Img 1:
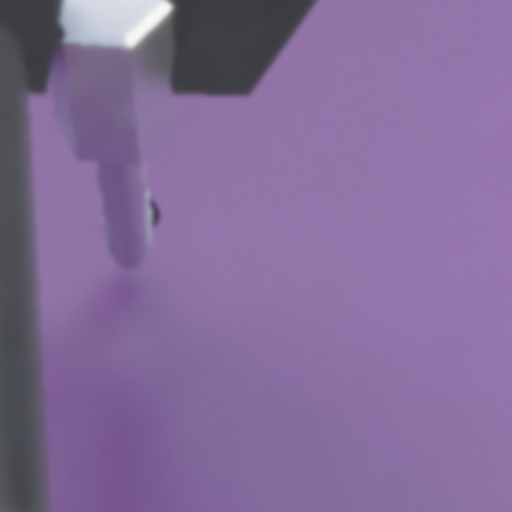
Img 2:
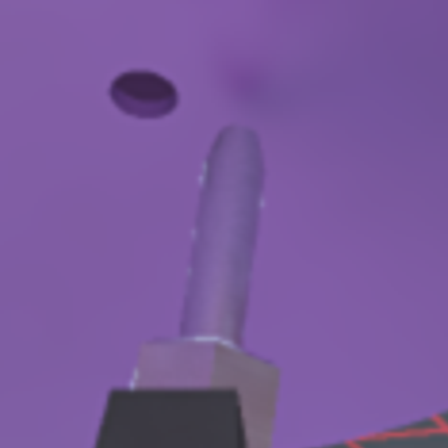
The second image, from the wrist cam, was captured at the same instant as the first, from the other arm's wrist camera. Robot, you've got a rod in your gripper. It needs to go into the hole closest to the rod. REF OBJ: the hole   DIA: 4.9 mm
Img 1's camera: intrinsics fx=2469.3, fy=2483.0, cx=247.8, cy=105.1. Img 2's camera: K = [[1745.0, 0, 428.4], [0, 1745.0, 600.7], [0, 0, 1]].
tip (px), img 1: [129, 257]
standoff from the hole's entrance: 2.5 mm
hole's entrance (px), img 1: [134, 213]
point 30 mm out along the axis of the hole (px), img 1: [180, 7]
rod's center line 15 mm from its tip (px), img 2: [213, 324]
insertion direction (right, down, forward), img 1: [-0.17, 0.62, 0.77]
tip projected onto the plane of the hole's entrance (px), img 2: [241, 109]
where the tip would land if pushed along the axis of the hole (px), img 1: [126, 273]
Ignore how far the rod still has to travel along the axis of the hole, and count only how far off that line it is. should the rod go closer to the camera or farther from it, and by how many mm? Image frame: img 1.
farther from the camera, 7.0 mm
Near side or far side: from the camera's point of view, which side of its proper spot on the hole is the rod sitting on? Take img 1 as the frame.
Near side
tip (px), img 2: [239, 136]
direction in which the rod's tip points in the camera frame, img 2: [0.09, -0.95, 0.29]
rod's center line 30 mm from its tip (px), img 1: [107, 29]
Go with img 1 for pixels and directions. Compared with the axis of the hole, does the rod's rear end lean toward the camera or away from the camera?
away
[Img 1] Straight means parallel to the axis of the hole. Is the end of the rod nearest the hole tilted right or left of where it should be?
right
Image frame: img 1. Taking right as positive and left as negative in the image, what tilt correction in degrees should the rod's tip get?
-12°
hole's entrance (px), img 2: [144, 95]
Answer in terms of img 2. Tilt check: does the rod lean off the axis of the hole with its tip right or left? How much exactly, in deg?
right, 3 deg
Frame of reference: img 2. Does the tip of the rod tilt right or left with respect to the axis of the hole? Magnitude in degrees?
right, 3 deg
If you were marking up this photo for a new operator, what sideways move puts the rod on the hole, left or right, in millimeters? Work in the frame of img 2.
Left, 7.0 mm
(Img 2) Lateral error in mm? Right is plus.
7.0 mm
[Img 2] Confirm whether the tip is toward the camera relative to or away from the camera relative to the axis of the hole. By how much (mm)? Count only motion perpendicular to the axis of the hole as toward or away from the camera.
away, 0.2 mm
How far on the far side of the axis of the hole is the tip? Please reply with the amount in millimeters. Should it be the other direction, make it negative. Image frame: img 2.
0.2
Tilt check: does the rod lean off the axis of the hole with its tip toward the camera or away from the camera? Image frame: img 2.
toward
